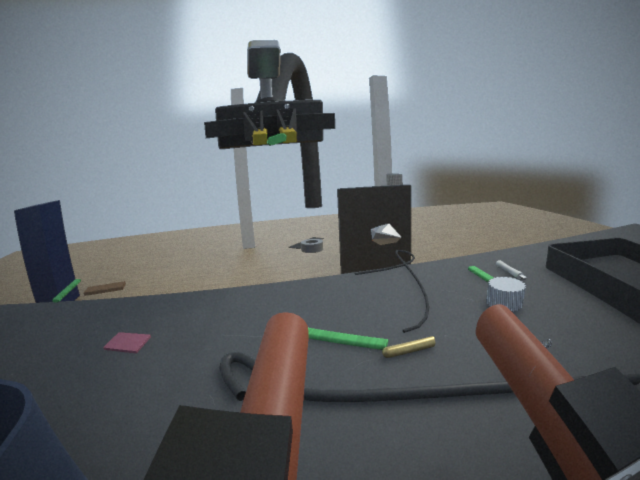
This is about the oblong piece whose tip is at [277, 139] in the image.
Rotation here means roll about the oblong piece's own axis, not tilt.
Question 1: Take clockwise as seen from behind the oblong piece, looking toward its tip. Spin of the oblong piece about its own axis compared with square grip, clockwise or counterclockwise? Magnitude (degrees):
15.0 degrees clockwise
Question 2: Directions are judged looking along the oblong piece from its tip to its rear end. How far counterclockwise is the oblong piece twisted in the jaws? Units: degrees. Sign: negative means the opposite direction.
15.0
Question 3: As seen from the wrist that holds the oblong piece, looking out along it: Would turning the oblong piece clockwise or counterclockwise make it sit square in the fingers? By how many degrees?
15.0 degrees counterclockwise
